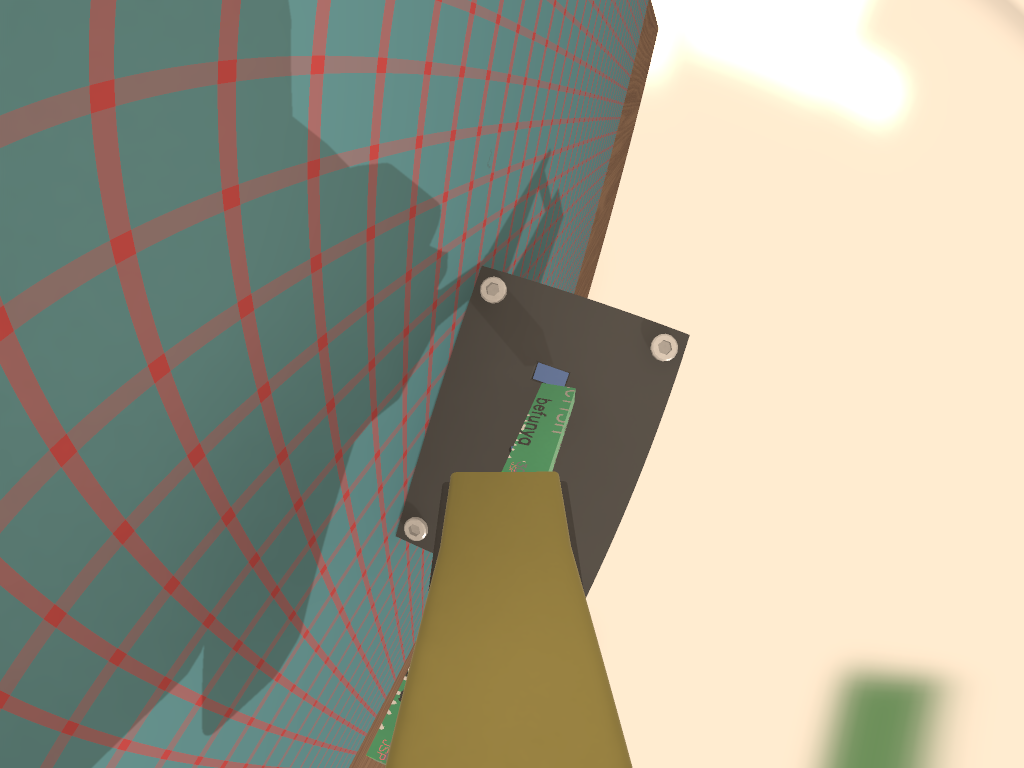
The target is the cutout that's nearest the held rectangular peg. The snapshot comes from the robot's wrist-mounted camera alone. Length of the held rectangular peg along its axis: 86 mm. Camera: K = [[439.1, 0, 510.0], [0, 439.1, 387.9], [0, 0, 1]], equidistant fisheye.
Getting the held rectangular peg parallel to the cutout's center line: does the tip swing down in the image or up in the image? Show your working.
Tip at [558, 392]
20 mm back along its center line: [538, 443]
If it were straight, that would be at [551, 396]
The difference has a component of 48.4 px down in the image
At about 4.9 px/mm, that's 48.4 / 4.9 = 9.9 mm
Its rear end leans asin(9.9 / 20) = 30° that way, so its tip points up in the image
Final answer: Down

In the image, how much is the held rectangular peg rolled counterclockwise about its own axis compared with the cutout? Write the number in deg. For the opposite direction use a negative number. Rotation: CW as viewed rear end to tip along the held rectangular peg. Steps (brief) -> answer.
Across its tip, its midline runs from [541, 390] to [574, 395]
Matched to the cutout, that would run from [542, 387] to [574, 398]
So it's rolled about 12° counterclockwise
Final answer: 12

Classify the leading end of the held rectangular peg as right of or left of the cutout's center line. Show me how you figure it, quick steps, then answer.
Tip at [558, 392], cutout at [550, 375]
Gap along the axis ≈ 4.5 mm
Pushed straight in, it lands at [559, 392]
Its miss has a component of 9.4 px right
Scale that way ≈ 3.92 px/mm
Offset = 9.4 / 3.92 = 2.4 mm
Final answer: Right

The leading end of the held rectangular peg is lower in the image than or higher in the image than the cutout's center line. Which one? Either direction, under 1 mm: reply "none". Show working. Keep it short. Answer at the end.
Tip at [558, 392], cutout at [550, 375]
Gap along the axis ≈ 4.5 mm
Pushed straight in, it lands at [559, 392]
Its miss has a component of 16.1 px down in the image
Scale that way ≈ 3.94 px/mm
Offset = 16.1 / 3.94 = 4.1 mm
Final answer: Lower

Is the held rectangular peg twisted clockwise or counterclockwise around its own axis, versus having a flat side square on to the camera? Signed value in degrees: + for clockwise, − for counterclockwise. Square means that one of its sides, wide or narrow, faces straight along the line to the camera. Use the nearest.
-14

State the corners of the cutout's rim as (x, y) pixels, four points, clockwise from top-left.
[536, 361], [568, 373], [563, 390], [531, 378]

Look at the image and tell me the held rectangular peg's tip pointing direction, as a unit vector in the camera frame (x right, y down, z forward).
[0.29, -0.52, 0.80]

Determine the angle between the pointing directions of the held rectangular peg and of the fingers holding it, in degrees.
18

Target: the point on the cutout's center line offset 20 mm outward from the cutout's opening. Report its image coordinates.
[542, 376]

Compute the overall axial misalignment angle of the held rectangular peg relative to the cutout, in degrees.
31
